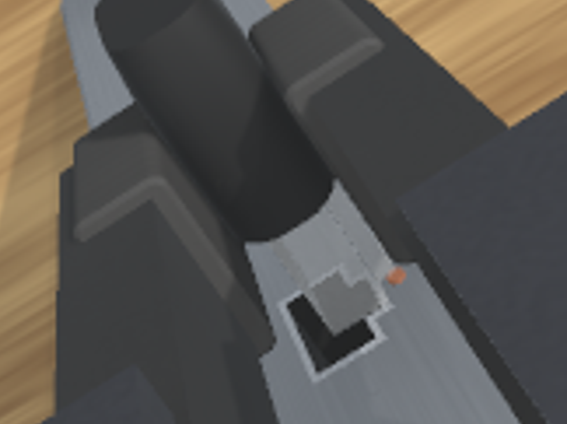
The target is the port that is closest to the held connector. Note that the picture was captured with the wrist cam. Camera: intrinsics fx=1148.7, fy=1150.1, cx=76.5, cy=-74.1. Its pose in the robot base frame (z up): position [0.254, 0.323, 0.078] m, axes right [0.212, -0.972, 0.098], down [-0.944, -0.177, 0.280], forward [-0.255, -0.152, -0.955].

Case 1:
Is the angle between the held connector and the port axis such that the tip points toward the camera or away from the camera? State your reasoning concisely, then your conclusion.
Tip at (344,285)
30 mm back along its center line: (198,76)
If it were straight, that would be at (194,73)
The difference has a component of 4.3 px toward the camera
At about 4.55 px/mm, that's 4.3 / 4.55 = 0.9 mm
Its back end leans asin(0.9 / 30) = 2° that way, so its tip points away from the camera
Final answer: away

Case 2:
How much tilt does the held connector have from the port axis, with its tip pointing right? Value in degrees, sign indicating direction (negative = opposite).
0

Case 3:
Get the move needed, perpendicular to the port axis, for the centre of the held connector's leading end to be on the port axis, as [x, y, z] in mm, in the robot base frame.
[-2.5, 2.4, 0.5]

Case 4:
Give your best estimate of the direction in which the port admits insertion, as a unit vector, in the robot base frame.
[-0.69, -0.72, 0.00]
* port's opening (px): (328,320)
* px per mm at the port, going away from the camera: 6.4
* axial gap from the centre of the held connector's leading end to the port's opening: 2.3 mm
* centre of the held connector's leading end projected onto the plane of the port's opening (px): (354,300)
